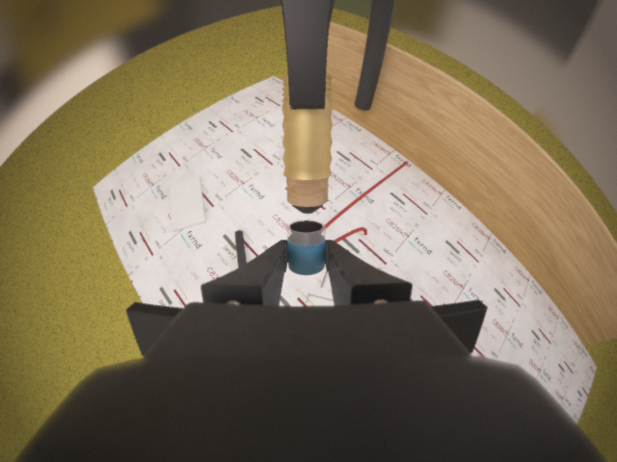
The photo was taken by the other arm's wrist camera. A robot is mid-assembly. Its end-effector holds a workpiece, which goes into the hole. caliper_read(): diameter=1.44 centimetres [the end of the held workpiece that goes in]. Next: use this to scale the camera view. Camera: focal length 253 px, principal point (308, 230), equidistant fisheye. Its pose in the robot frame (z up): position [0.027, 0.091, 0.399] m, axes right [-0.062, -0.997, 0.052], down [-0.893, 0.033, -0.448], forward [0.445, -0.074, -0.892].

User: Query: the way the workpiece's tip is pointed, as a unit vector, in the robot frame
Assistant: [-0.61, 0.00, -0.79]

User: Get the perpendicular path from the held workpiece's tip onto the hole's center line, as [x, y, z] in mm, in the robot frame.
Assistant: [8.6, -0.1, -7.6]

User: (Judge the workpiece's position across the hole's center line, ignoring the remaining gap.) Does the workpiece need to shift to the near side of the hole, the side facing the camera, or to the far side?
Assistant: far

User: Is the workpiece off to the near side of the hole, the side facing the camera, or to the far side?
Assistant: near

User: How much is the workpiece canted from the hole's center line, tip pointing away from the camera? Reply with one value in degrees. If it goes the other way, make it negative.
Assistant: 4

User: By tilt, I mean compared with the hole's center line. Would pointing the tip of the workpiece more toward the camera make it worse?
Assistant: No

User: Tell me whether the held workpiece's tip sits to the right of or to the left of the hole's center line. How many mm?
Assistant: 0.7 mm right
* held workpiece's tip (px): (307, 211)
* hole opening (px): (306, 226)
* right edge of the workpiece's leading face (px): (314, 211)
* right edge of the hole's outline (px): (321, 226)
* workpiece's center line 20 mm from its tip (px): (307, 168)
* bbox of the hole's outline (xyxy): [291, 221, 321, 231]
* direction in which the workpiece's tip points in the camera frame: [0.00, 0.90, 0.43]
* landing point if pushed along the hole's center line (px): (307, 234)
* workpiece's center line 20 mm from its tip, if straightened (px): (307, 168)
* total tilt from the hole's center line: 4 deg
